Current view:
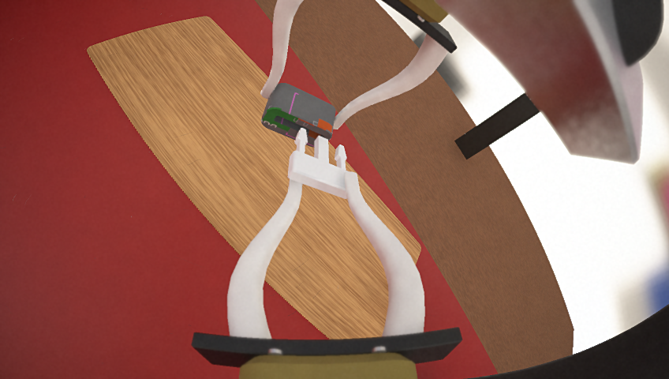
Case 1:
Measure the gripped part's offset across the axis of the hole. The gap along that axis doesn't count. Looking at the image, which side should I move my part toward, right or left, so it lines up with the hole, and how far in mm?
Left, 16 mm
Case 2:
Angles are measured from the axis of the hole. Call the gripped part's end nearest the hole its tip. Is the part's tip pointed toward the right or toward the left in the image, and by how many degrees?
Toward the left, 6°
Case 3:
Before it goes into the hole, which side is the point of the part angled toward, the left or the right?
It's angled toward the left.
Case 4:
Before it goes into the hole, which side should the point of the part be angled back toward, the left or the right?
It should be angled back toward the right.
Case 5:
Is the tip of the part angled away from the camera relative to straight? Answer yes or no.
yes
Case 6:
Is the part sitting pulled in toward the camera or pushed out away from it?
Pulled in toward the camera, 5 mm.
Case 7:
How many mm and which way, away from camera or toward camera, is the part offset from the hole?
5 mm toward the camera.
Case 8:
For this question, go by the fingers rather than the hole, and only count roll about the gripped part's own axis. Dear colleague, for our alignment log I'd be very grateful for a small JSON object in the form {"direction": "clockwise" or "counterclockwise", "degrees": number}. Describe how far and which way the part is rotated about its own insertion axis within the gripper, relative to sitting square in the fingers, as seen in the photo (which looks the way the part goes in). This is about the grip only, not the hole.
{"direction": "clockwise", "degrees": 31}
